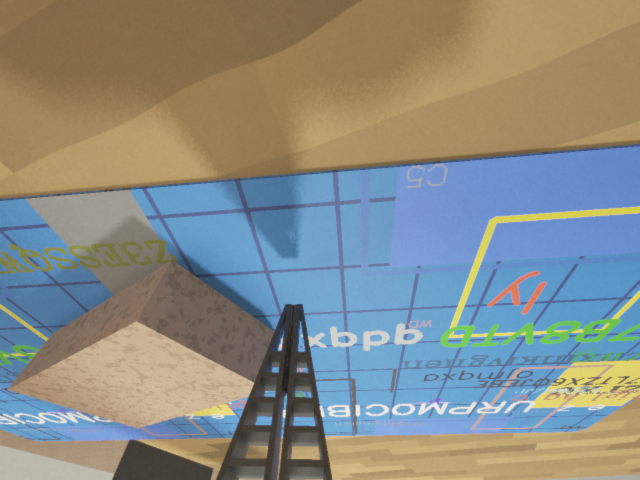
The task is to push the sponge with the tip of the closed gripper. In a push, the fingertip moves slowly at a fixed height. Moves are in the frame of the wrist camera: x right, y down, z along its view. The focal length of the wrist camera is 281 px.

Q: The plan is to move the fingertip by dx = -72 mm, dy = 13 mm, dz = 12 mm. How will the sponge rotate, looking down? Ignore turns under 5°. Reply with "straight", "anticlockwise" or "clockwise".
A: anticlockwise

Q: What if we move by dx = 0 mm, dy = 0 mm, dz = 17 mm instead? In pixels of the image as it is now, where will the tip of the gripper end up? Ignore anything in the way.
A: [297, 298]
